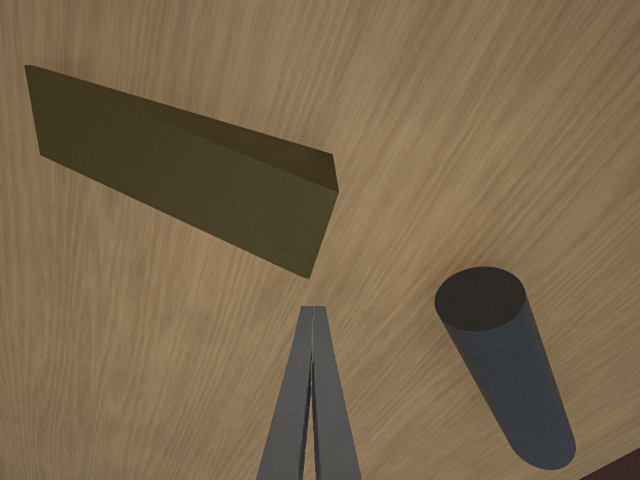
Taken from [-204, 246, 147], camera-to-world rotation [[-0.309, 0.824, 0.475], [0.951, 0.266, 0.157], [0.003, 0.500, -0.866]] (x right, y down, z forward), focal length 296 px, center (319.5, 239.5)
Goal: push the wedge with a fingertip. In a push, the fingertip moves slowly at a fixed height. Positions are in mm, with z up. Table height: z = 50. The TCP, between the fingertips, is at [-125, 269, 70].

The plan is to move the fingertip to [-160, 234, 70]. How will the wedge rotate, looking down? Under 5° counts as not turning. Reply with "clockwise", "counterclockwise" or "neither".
counterclockwise

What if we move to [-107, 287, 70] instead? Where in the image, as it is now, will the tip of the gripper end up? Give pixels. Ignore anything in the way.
[341, 369]
